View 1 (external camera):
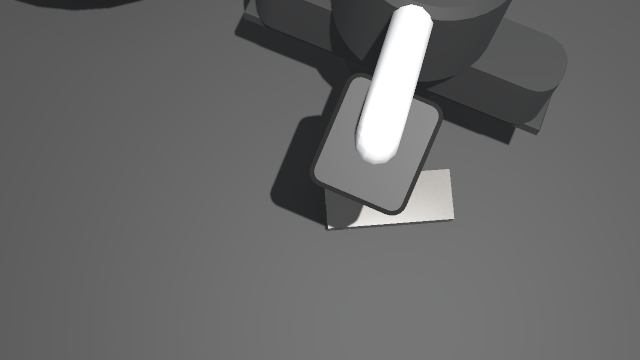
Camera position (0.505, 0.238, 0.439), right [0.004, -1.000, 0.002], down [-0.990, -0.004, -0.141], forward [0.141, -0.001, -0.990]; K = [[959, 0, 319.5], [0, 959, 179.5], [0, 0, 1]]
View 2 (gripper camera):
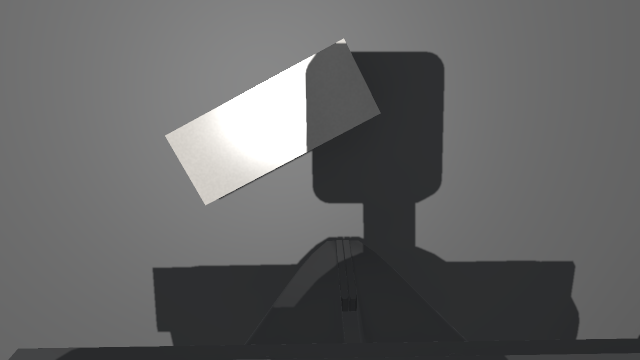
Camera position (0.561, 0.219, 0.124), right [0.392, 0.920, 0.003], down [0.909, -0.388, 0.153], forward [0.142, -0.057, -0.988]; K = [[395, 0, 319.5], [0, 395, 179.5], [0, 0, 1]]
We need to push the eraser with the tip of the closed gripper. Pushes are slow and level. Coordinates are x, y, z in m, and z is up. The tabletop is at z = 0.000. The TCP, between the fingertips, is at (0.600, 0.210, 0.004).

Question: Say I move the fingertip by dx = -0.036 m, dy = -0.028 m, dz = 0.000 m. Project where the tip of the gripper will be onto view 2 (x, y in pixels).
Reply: (213, 175)

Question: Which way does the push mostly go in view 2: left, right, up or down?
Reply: left

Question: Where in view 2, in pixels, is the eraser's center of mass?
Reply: (274, 124)

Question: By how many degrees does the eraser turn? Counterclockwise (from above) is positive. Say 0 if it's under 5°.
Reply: -15

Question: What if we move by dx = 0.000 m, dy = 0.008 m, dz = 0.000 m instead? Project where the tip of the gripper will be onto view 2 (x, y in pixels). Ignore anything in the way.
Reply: (366, 236)

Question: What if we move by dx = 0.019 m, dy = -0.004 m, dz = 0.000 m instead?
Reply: (353, 303)
